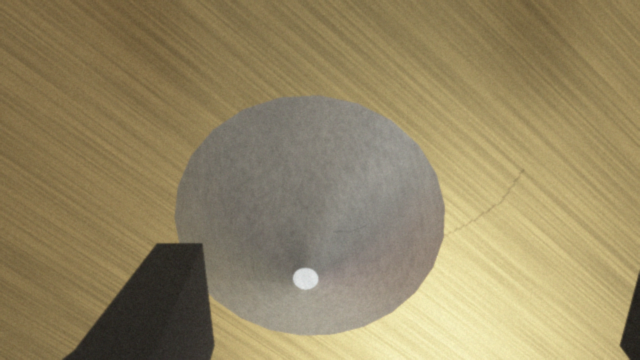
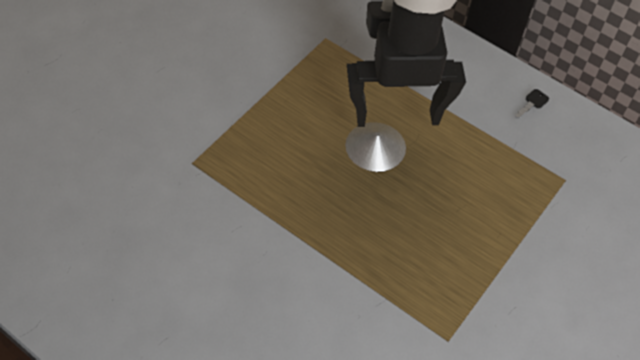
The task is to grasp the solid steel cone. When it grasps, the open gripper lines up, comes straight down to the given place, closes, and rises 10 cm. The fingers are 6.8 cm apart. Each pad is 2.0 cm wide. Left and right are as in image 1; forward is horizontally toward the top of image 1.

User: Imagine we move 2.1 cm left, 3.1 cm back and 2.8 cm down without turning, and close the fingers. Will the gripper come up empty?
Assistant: Yes
